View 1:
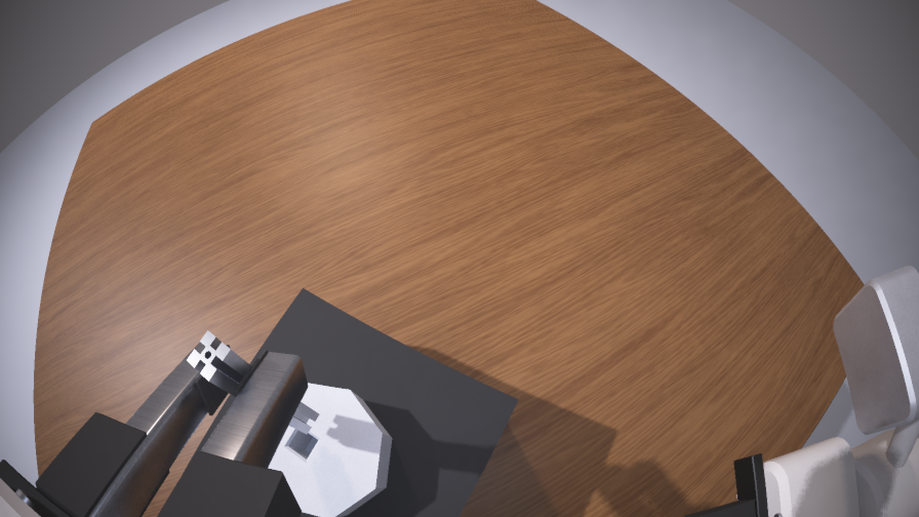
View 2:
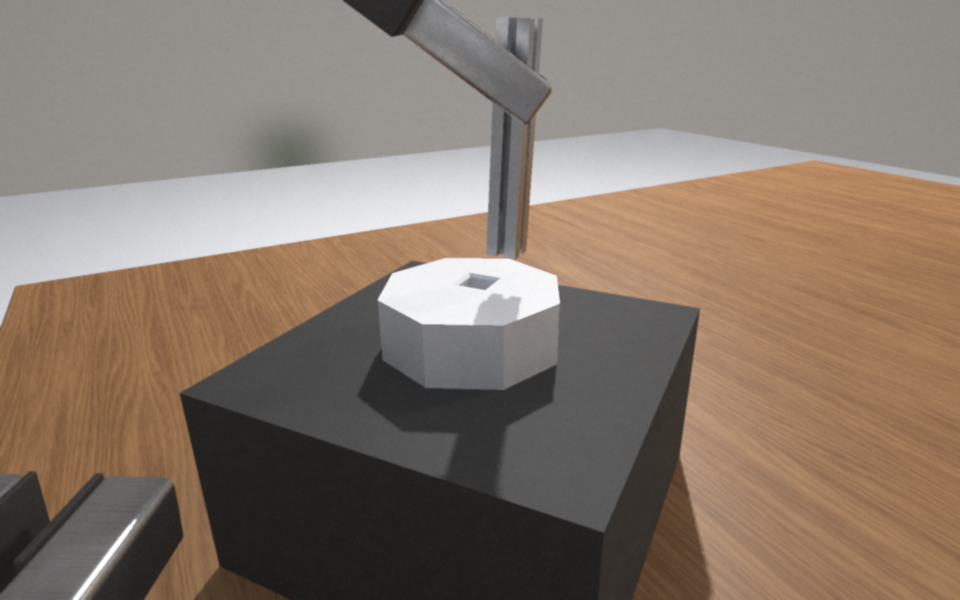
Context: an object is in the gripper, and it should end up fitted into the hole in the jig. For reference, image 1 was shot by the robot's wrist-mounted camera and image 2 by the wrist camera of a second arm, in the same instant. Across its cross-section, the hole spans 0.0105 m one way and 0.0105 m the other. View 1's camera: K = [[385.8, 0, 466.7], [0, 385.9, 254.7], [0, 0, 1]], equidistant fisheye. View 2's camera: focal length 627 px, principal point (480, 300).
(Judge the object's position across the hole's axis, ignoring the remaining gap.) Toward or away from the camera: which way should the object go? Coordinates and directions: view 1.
Away from the camera

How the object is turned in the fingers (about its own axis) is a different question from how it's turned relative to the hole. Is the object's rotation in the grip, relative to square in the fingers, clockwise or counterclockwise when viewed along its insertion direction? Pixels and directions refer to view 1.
Clockwise

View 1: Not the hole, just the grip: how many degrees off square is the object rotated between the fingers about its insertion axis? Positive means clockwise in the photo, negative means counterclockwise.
25°

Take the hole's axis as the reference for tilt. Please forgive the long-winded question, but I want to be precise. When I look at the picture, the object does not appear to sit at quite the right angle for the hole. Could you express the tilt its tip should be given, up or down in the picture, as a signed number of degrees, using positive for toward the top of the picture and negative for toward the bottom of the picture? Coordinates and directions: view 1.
+3°

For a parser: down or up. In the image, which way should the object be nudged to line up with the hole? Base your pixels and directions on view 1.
down
